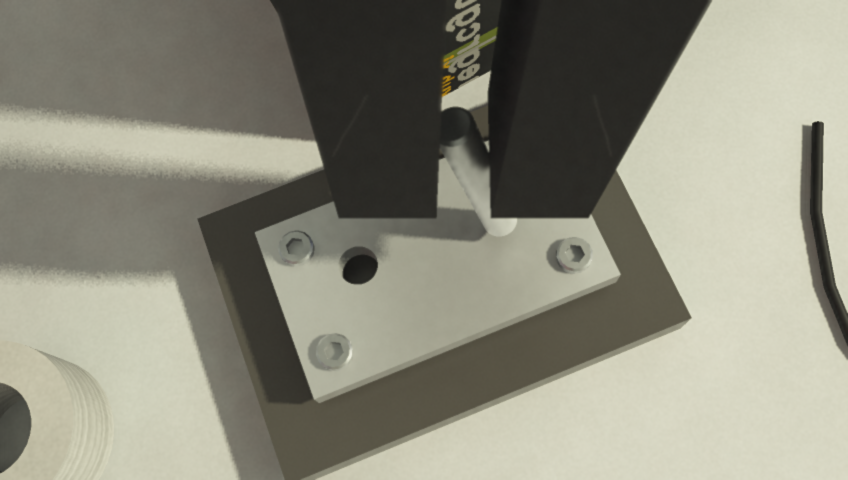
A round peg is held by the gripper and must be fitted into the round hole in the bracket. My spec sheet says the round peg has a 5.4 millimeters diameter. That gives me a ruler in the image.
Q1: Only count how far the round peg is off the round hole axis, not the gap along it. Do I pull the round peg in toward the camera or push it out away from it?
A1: Pull it in toward the camera, 2.3 mm.
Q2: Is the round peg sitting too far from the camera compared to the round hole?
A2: Yes
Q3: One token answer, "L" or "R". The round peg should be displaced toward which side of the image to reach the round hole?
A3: L
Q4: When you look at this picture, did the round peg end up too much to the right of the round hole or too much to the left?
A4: right
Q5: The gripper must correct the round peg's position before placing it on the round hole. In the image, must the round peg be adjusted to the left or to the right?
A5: To the left
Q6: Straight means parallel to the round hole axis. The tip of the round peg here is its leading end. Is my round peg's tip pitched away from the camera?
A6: No.
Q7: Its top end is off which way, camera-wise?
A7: Away from the camera.
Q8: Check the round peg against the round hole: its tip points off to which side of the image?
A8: Right
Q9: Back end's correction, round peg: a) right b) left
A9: a
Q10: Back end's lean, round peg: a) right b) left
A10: b
